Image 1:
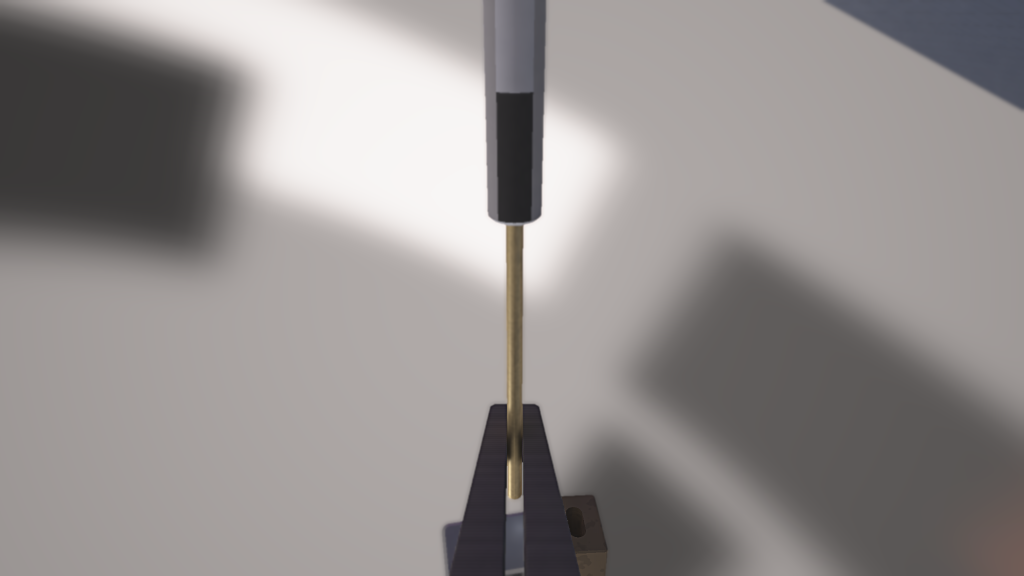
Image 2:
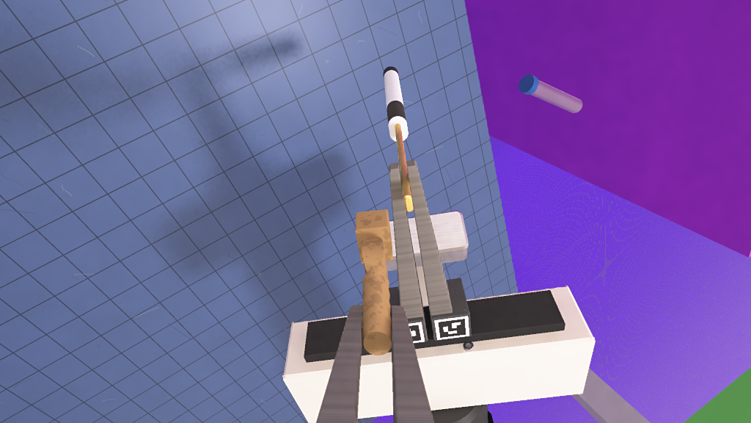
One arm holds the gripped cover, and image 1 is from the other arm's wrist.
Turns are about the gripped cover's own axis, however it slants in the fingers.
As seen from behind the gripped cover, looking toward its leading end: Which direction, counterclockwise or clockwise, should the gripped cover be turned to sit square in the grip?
clockwise
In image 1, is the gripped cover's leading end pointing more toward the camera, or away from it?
toward
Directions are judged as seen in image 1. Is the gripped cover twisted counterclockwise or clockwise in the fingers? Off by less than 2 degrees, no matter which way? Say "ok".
clockwise
